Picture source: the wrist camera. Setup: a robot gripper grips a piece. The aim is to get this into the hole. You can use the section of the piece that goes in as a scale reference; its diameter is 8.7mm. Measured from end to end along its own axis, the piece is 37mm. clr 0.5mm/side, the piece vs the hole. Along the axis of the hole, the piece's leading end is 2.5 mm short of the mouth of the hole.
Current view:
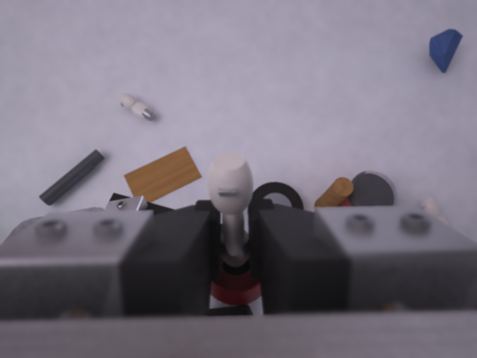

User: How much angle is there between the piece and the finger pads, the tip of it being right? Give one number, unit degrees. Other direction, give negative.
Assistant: 2
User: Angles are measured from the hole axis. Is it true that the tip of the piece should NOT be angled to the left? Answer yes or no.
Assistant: no
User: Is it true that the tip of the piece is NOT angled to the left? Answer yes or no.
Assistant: yes
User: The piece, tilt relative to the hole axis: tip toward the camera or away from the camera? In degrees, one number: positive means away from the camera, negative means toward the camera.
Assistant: -3
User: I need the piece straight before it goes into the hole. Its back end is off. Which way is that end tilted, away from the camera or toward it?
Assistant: Away from the camera.
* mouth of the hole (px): (236, 262)
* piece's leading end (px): (235, 258)
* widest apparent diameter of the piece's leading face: 21 px
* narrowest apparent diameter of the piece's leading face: 16 px
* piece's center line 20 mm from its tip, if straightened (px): (235, 212)
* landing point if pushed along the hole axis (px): (235, 263)
